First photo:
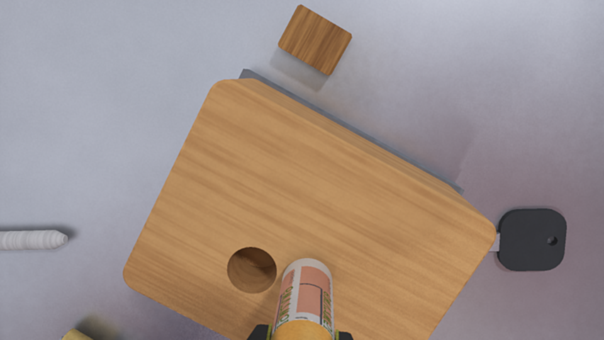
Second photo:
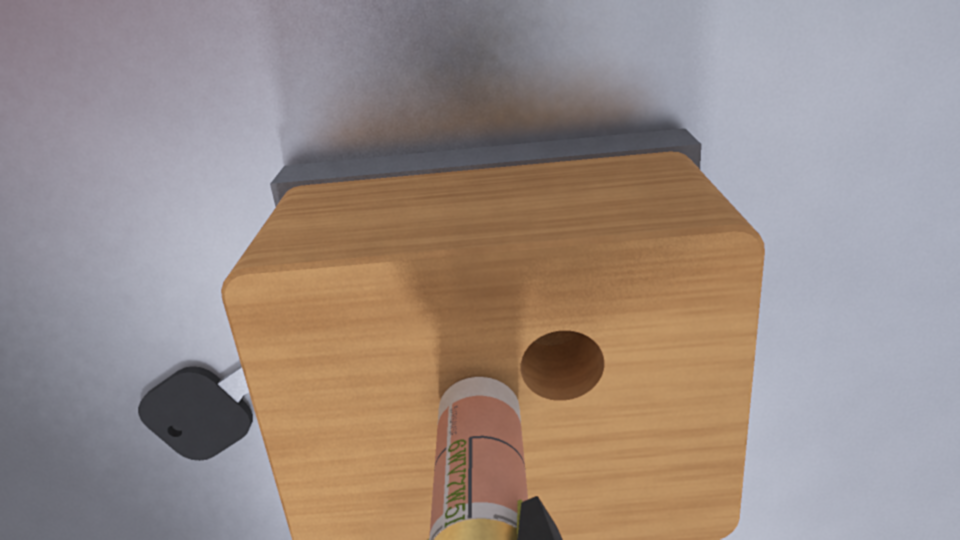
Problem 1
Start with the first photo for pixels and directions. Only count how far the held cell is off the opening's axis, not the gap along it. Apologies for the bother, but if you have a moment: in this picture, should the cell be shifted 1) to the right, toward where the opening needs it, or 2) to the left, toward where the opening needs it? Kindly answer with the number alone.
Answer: 2
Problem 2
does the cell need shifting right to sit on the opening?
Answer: no
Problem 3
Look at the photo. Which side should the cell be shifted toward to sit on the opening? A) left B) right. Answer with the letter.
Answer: A
